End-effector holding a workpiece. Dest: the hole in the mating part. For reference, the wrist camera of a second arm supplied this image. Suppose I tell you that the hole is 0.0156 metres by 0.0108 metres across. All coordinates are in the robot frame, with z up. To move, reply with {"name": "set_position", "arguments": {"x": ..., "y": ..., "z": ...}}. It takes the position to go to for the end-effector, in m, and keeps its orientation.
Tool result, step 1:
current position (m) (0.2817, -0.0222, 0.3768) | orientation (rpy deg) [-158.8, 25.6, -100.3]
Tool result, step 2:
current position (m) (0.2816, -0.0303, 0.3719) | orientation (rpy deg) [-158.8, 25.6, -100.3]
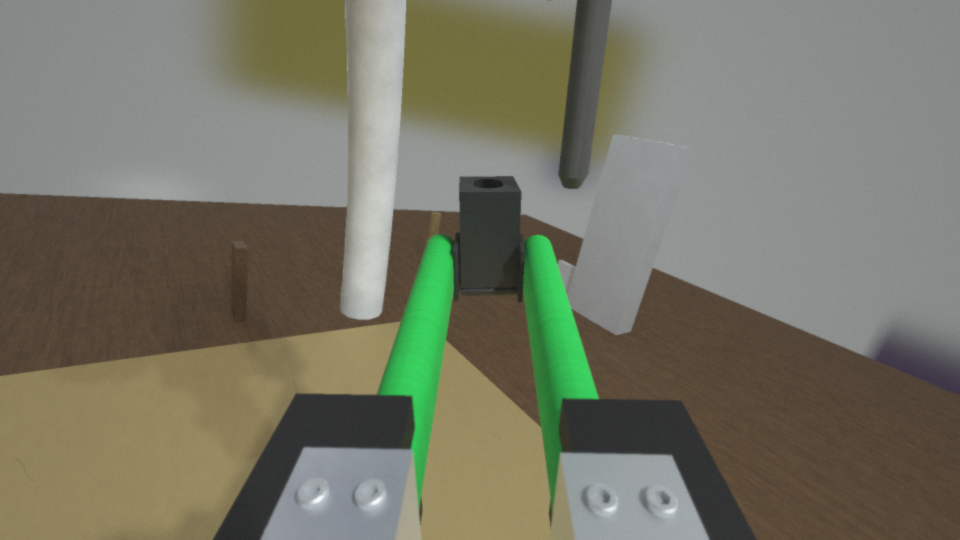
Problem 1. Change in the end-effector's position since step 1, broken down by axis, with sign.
(-0.0001, -0.0081, -0.0049)
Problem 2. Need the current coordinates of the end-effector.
(0.2816, -0.0303, 0.3719)
